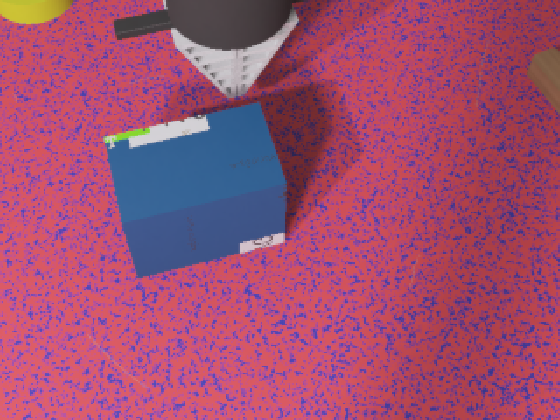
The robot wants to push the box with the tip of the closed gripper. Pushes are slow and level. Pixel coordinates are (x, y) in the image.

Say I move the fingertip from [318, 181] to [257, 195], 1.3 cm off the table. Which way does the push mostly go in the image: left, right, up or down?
left

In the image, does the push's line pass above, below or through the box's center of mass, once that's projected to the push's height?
Through it

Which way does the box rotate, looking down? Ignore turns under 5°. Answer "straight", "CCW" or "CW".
straight
